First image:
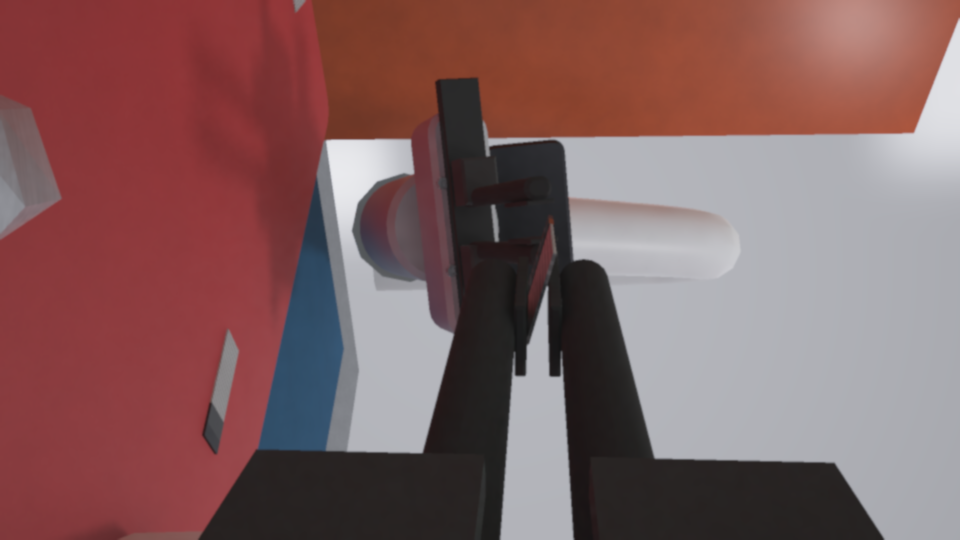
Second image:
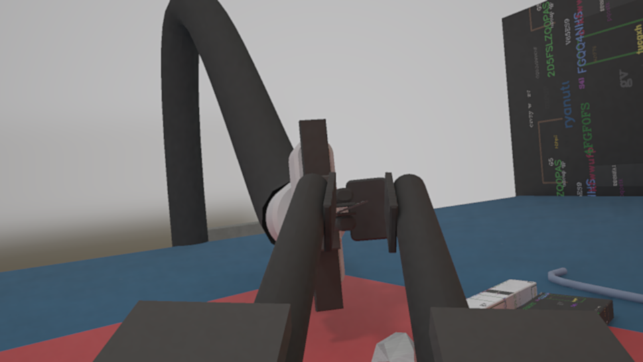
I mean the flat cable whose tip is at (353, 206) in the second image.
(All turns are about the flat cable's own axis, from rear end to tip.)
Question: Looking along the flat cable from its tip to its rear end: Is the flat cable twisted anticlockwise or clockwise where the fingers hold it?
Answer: Anticlockwise
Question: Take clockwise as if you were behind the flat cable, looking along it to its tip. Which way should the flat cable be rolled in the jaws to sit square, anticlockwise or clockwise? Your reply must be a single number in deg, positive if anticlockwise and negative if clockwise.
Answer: 16
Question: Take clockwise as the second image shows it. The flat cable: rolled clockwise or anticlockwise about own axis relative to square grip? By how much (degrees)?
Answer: 16° anticlockwise
